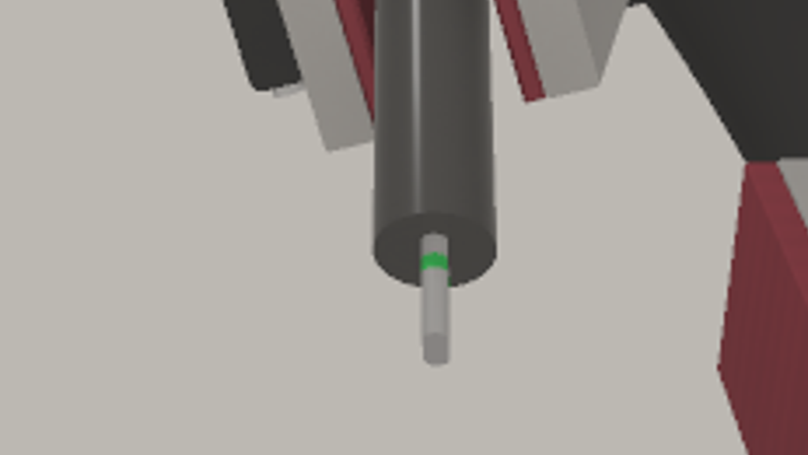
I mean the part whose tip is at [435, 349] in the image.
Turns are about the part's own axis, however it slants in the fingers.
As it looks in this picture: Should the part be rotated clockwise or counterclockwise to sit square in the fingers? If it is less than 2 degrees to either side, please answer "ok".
counterclockwise
